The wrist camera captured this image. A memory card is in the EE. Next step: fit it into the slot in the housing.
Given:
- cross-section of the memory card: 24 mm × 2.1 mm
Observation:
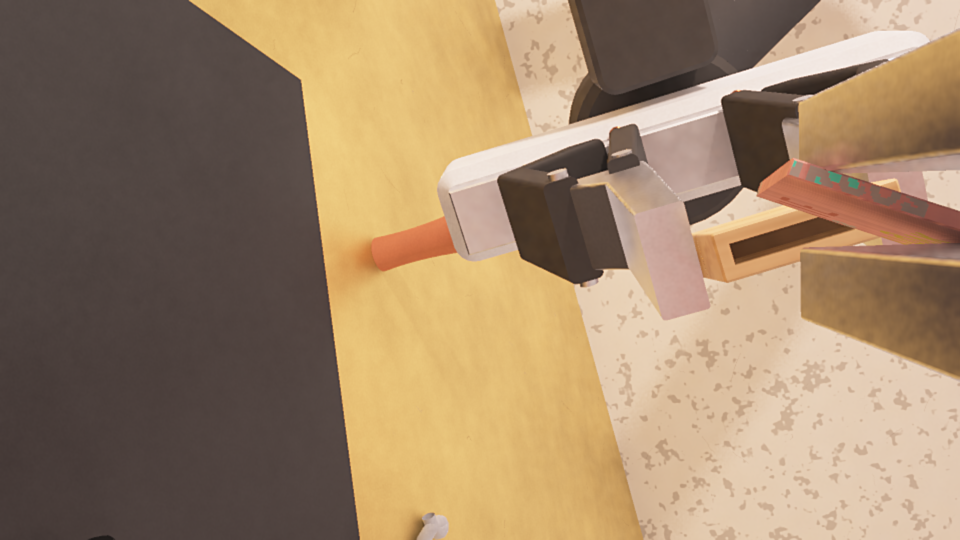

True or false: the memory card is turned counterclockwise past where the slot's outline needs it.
False

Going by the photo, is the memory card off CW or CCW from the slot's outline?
It's off 36° CW.

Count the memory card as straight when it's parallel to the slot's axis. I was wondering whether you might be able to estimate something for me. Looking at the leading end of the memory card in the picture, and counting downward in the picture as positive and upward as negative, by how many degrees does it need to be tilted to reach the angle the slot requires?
-2°

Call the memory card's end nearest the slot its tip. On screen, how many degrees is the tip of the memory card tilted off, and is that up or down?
2°, down

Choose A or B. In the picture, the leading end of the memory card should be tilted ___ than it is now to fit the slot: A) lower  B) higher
B

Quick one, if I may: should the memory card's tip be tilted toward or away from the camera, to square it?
Toward

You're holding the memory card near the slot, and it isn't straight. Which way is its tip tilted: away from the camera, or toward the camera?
away

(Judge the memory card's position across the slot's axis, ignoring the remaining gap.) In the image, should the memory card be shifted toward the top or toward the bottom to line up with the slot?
Toward the bottom

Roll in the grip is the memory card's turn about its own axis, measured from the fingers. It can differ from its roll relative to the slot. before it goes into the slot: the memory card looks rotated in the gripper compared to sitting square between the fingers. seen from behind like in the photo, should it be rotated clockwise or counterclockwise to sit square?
counterclockwise

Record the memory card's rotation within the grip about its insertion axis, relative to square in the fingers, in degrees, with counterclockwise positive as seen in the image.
-20°

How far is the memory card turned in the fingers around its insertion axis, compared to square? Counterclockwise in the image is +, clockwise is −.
-20°
